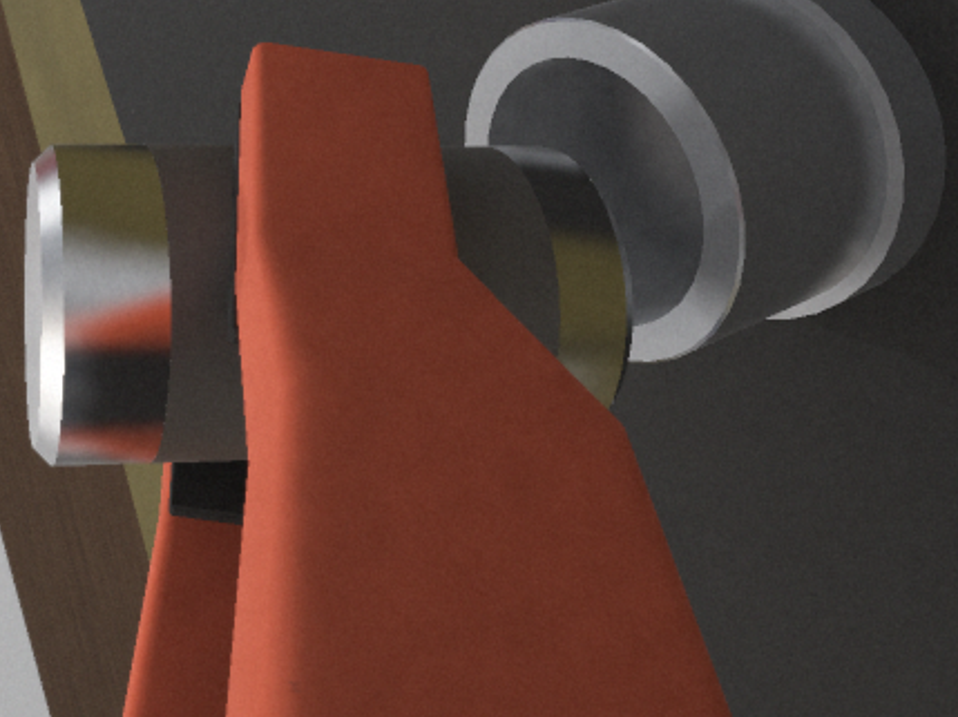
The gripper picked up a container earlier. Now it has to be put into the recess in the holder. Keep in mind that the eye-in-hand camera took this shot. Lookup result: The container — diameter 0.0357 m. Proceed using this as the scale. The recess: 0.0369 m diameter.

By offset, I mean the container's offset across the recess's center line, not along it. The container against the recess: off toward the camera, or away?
toward the camera
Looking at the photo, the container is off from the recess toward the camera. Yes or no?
Yes
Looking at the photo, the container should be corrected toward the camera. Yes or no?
No
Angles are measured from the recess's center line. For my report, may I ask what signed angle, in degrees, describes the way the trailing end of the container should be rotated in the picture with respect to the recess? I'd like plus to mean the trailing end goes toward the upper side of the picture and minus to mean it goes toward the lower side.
-18°
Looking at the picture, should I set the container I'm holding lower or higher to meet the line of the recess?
higher
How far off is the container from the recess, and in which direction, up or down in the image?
10.7 mm down
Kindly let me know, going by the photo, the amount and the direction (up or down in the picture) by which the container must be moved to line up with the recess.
Up, 10.7 mm
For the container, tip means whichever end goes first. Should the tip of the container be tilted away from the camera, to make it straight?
Yes
